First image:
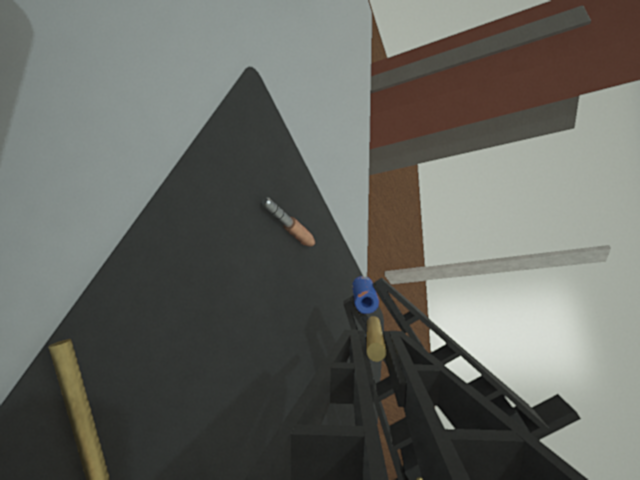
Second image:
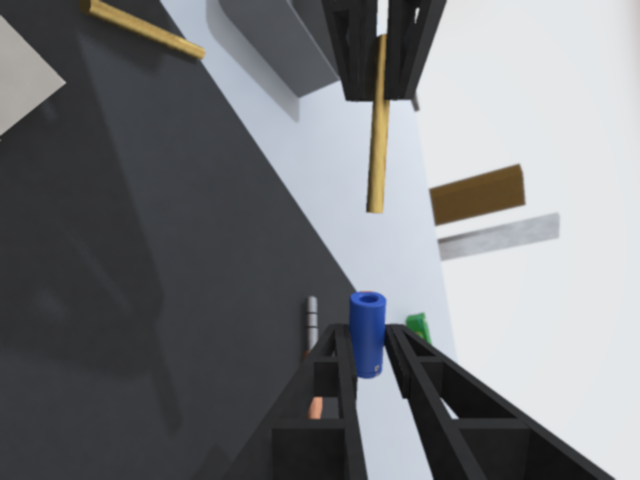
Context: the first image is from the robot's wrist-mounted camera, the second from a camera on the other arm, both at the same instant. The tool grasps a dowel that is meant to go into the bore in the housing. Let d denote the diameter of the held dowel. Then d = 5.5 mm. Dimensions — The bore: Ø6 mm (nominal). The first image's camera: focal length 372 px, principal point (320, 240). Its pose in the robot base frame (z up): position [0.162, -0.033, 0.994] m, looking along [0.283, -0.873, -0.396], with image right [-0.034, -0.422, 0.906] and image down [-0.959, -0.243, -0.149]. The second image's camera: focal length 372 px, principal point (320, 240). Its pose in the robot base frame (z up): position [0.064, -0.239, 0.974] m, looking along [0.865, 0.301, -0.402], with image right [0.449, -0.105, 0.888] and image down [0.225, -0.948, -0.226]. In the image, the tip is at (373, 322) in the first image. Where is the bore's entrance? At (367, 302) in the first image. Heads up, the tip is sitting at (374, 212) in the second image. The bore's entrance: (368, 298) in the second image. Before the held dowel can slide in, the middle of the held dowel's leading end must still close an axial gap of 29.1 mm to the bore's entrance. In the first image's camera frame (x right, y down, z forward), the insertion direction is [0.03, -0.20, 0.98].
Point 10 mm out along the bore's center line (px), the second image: (369, 270)
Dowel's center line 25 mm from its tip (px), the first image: (374, 333)
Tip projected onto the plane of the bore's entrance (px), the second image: (370, 296)
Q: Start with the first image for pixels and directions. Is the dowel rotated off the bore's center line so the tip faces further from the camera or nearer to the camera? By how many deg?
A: 16 deg further
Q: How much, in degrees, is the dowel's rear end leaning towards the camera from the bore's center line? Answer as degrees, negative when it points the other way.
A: 16
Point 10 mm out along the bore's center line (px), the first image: (368, 310)
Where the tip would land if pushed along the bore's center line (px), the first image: (367, 299)
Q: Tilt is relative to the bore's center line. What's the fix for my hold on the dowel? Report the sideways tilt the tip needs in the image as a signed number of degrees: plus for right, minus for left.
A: -2°
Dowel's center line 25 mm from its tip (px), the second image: (379, 134)
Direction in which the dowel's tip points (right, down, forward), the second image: [-0.06, 1.00, 0.02]
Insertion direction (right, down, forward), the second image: [0.00, 0.96, 0.29]
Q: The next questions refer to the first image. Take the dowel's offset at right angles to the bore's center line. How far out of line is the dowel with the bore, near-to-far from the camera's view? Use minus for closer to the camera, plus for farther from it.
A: -1.8 mm
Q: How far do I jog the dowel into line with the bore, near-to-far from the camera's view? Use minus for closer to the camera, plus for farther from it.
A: +1.8 mm
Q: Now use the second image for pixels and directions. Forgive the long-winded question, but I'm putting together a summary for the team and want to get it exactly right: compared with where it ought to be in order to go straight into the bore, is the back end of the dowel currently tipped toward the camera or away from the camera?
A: Away
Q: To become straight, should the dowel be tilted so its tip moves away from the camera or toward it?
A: It should be tilted so its tip moves away from the camera.
